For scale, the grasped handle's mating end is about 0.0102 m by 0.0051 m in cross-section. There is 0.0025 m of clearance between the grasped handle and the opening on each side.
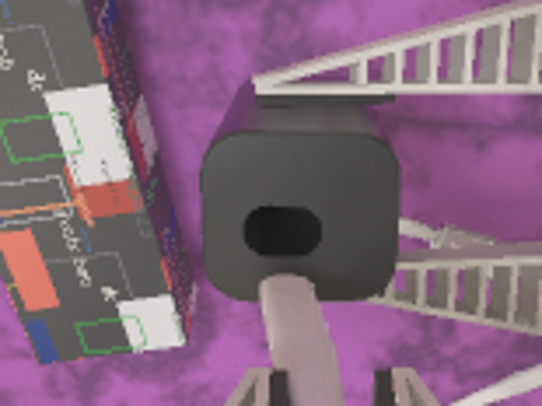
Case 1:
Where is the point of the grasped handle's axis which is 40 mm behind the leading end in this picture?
[307, 368]

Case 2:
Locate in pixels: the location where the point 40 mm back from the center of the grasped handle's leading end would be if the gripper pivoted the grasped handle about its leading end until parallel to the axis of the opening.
[277, 369]

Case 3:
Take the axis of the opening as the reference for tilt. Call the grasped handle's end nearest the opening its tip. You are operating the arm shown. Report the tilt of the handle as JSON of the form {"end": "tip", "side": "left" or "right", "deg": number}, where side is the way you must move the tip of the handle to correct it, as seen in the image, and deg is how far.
{"end": "tip", "side": "right", "deg": 6.5}

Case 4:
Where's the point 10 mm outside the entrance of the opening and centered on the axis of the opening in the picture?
[281, 247]

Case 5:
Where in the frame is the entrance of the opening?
[282, 231]

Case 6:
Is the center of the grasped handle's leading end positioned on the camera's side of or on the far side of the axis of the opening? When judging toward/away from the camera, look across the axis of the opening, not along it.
Far side

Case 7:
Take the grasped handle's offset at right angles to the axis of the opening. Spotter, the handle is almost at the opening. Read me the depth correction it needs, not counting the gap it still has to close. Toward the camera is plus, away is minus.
+9.4 mm

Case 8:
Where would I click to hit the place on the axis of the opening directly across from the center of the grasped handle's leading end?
[282, 235]

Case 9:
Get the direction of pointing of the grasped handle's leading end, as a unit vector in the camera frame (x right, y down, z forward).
[-0.14, -0.39, 0.91]

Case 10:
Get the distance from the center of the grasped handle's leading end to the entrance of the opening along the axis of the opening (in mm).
2.5 mm

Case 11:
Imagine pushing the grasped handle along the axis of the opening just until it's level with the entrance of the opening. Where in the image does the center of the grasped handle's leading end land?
[283, 278]

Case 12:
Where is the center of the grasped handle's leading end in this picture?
[283, 282]
